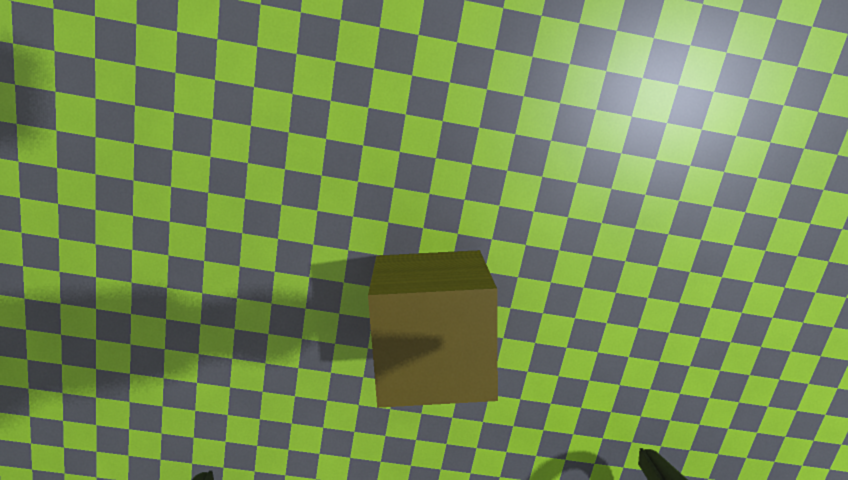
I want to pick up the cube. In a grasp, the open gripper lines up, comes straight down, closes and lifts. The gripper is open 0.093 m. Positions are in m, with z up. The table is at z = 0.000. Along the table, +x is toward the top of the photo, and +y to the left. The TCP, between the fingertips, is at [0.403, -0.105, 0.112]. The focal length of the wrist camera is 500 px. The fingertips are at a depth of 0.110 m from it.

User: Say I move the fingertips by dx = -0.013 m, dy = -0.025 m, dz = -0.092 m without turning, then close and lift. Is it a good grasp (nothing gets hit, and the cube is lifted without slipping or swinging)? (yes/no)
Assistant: yes

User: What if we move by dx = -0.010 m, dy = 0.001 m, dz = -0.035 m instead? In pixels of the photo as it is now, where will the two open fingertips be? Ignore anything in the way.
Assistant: [262, 416] and [579, 400]

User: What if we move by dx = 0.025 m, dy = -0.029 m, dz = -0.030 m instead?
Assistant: [355, 314] and [707, 297]

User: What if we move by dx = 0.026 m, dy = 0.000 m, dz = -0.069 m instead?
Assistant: [283, 262] and [557, 249]

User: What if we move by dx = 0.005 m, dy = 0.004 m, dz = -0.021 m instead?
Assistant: [226, 401] and [590, 383]
